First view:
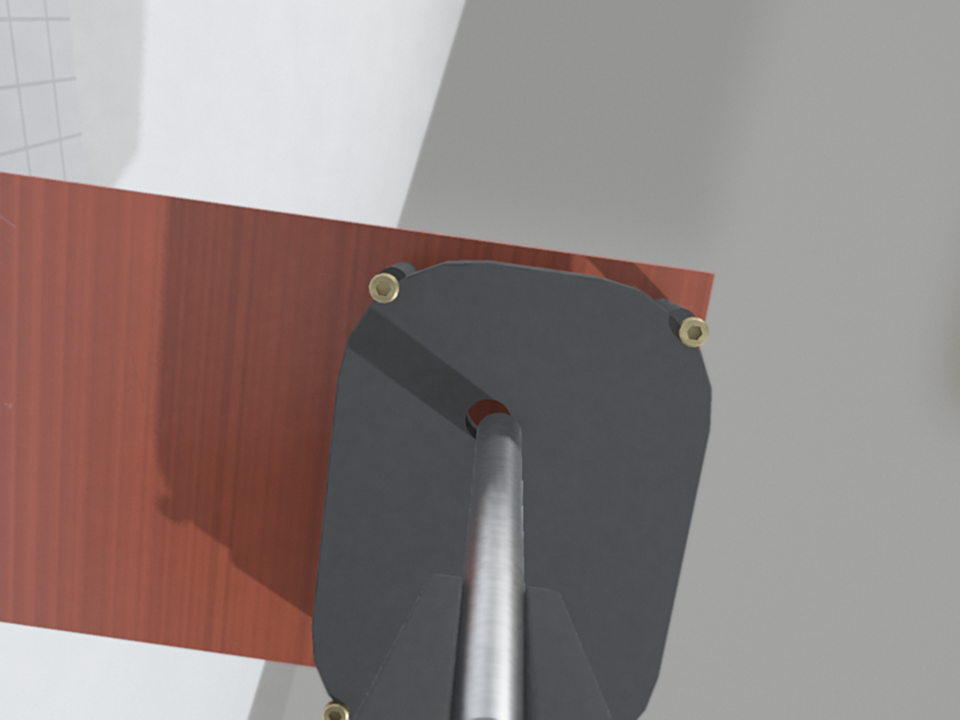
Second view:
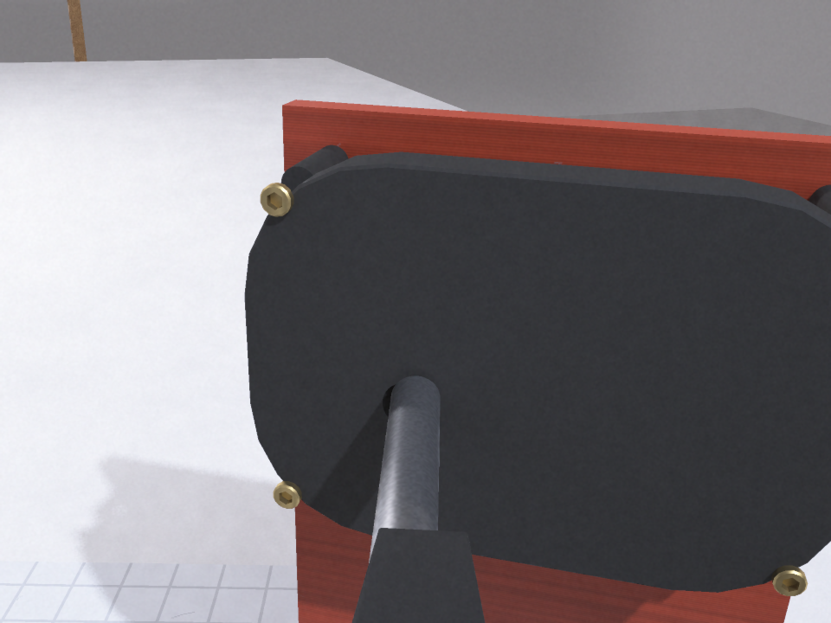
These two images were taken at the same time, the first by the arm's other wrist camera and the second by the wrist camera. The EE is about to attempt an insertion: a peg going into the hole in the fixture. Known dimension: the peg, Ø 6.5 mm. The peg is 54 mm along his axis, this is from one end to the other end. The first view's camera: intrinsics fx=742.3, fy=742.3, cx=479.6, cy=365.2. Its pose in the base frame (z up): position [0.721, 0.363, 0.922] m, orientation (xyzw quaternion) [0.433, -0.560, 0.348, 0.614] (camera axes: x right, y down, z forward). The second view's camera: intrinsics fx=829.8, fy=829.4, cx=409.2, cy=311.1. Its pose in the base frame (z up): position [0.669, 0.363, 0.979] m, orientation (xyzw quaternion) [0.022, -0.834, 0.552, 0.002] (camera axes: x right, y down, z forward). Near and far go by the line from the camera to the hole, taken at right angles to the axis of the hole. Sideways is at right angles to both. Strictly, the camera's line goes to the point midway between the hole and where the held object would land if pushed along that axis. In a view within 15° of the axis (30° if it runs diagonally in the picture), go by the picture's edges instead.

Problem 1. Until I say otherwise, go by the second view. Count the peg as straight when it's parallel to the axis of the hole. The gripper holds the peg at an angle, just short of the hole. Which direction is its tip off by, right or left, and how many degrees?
Left, 10 degrees
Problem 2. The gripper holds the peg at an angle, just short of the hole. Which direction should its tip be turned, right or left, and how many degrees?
Right, 10 degrees
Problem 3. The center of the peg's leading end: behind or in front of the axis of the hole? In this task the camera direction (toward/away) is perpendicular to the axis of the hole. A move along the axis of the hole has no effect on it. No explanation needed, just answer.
In front
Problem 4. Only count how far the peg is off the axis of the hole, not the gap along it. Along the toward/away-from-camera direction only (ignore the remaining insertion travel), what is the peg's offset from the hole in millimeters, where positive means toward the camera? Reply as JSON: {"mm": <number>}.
{"mm": 2.1}
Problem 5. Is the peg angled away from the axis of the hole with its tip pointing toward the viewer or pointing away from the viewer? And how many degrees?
Away, 5°
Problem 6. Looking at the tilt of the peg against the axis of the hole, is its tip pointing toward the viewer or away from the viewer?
Away
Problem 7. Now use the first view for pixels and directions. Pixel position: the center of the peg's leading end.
(499, 432)
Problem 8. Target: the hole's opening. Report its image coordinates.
(488, 421)
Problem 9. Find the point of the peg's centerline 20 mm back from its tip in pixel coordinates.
(496, 509)
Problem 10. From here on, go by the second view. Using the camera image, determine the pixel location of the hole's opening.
(406, 405)
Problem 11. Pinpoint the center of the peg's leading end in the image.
(415, 397)
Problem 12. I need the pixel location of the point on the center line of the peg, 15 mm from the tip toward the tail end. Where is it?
(410, 459)
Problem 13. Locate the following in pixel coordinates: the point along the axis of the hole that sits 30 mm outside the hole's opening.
(336, 546)
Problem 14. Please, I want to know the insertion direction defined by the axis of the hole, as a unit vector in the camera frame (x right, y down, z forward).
[0.23, -0.37, 0.90]
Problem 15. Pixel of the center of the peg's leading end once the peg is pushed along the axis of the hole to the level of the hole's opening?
(416, 395)
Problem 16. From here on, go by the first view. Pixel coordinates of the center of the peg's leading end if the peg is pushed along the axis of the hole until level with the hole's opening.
(499, 431)
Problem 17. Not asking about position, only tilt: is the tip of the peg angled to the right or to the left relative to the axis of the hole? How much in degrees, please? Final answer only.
0°
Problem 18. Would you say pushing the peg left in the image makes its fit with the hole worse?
No
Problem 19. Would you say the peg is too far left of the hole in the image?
No
